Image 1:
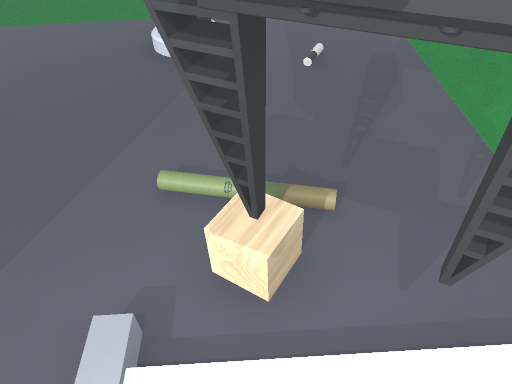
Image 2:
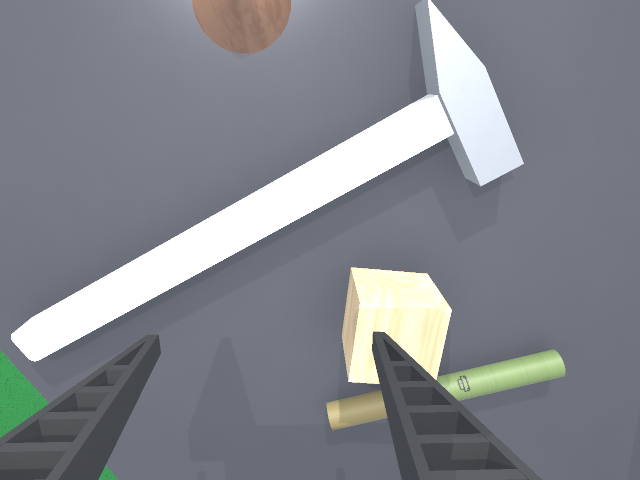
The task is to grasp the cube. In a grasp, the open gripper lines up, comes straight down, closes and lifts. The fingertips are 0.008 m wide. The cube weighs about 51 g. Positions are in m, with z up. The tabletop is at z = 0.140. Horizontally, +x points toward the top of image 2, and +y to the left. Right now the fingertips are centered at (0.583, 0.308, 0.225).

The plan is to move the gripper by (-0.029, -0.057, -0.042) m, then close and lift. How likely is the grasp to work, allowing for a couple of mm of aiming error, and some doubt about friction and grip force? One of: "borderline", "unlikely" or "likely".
borderline
